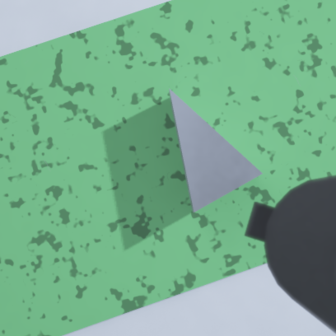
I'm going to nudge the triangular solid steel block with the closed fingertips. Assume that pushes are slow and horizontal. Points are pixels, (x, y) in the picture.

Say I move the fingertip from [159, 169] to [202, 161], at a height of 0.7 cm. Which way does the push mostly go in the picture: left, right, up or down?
right

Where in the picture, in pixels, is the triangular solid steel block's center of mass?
[207, 159]

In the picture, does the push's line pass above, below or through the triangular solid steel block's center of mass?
Through it

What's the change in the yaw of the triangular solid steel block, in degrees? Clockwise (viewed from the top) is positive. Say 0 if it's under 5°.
0
